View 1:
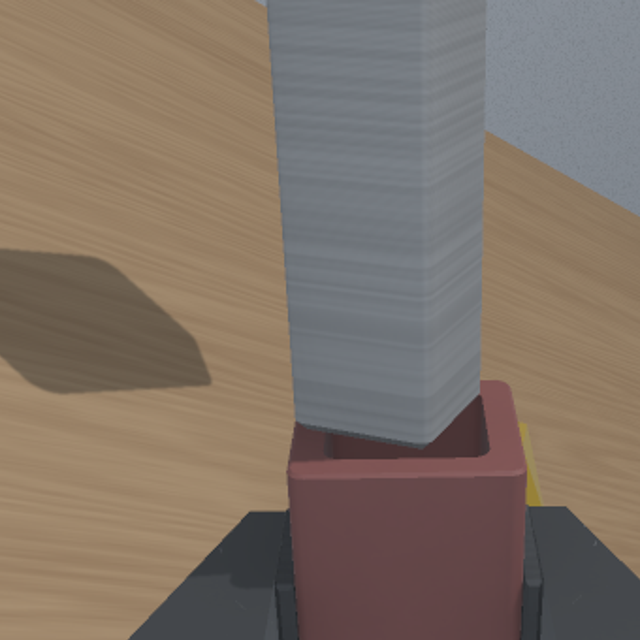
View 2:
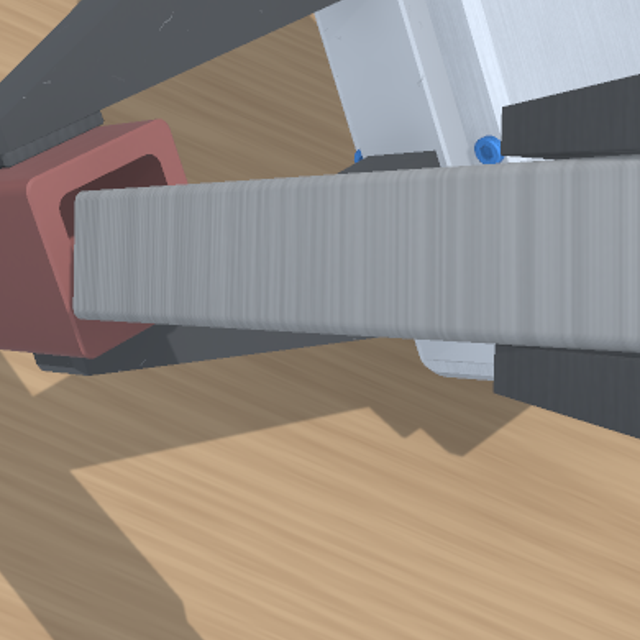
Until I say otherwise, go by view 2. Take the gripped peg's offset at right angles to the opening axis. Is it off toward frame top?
No
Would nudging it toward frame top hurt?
No
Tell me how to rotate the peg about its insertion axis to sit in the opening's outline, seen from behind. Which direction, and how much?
Counterclockwise, 24 degrees
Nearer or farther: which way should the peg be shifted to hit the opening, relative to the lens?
Farther
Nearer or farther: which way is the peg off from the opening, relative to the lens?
Nearer
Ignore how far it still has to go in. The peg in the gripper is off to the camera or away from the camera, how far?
To the camera, 1.4 mm.
